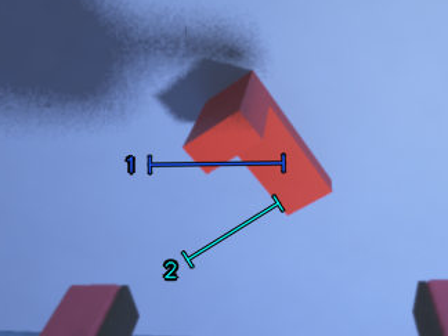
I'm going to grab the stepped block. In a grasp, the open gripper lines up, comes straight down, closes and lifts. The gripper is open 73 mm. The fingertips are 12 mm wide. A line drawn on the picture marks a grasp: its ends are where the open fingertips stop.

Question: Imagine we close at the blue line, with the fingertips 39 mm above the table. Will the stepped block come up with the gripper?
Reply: No.
